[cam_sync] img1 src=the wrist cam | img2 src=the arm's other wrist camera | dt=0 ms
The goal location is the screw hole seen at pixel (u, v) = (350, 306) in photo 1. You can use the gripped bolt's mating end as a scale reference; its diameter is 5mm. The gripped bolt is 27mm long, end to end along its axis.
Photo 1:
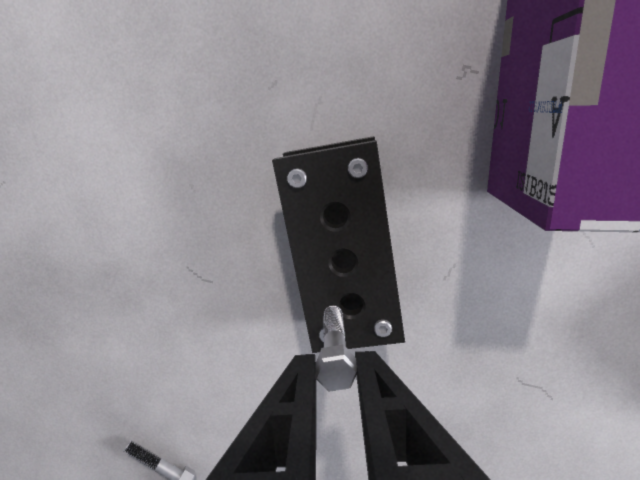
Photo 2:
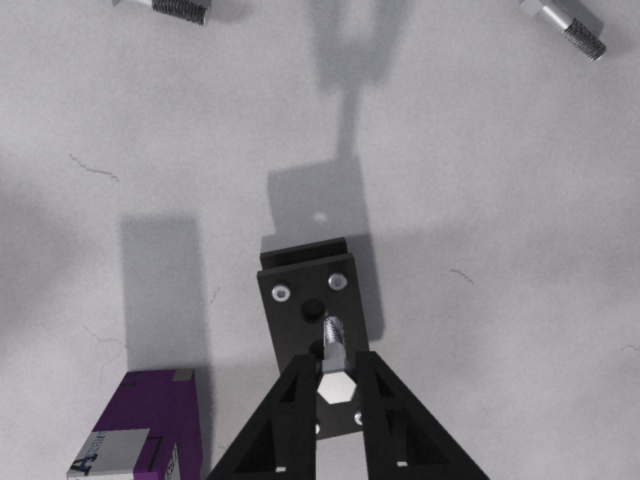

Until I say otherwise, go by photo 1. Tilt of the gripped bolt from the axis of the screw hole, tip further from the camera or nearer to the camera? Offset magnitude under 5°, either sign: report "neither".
neither
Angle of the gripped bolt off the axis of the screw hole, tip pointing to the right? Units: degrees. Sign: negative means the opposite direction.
-5
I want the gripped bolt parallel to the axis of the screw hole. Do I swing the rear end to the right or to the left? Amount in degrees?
5° left
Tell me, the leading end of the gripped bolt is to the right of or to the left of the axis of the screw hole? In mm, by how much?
4.5 mm left
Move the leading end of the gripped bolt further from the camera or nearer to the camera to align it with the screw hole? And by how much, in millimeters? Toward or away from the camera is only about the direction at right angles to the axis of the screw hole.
0.5 mm further
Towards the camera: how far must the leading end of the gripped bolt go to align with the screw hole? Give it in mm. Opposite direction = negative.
-0.5
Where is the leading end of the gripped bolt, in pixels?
[333, 313]
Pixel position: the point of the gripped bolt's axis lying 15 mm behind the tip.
[334, 343]
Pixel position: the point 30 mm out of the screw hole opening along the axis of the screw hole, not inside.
[347, 369]
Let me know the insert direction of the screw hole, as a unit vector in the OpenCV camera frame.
[0.09, -0.29, 0.95]
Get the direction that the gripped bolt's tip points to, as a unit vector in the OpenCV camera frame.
[0.00, -0.29, 0.96]
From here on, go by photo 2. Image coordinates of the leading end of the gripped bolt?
[333, 324]
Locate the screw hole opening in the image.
[314, 310]
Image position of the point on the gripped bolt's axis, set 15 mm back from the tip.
[335, 355]
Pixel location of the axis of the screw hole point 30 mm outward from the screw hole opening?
[324, 374]
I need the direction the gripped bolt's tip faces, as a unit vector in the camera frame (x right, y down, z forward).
[0.00, -0.29, 0.96]
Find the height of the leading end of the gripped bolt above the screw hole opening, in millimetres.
6.6
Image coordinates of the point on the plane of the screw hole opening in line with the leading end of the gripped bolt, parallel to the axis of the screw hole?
[330, 312]
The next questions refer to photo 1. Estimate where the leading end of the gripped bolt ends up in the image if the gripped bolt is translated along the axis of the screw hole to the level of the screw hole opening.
[334, 302]
